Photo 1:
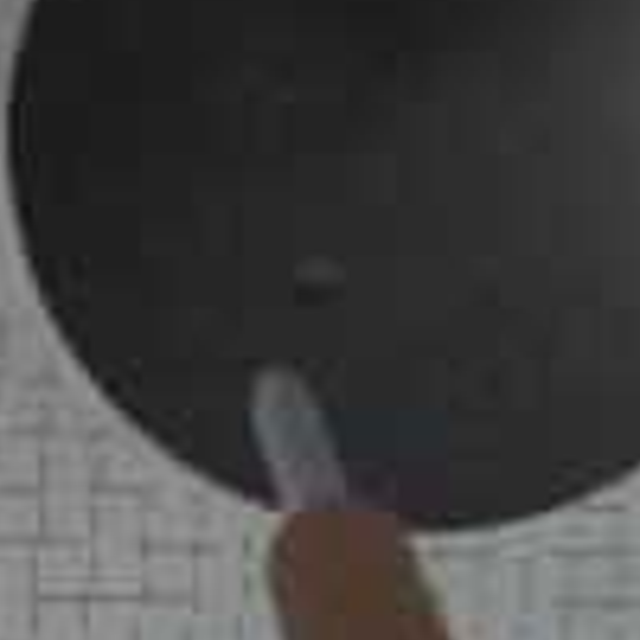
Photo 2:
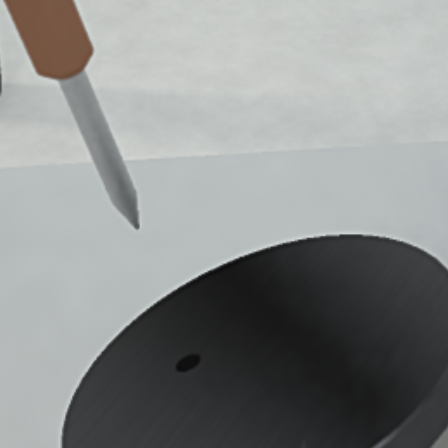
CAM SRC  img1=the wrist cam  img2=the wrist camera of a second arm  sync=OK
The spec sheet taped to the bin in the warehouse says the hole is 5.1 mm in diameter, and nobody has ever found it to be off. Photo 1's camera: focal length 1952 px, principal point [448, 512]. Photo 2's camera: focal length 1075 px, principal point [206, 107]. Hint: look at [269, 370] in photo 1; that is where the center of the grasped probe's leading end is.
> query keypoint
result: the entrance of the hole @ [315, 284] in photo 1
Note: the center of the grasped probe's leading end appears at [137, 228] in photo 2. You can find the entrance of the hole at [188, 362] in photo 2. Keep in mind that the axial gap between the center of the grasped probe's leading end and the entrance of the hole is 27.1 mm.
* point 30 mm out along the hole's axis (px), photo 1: [294, 414]
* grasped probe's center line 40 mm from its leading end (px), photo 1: [350, 596]
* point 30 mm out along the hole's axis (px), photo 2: [120, 225]
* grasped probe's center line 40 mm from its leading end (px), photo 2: [54, 35]
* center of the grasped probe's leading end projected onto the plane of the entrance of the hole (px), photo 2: [197, 350]
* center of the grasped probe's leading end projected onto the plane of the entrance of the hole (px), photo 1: [291, 257]
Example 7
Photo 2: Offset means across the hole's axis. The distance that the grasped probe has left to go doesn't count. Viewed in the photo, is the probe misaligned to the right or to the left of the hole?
Right
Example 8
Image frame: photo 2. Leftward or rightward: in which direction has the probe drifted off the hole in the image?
Rightward
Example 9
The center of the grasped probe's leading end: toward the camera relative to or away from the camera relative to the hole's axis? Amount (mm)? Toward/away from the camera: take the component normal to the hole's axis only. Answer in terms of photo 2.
away, 2 mm
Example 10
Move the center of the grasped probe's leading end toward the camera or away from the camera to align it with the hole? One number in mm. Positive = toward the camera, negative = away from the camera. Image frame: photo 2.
2
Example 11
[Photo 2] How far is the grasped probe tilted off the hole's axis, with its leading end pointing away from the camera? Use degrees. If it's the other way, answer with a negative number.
12
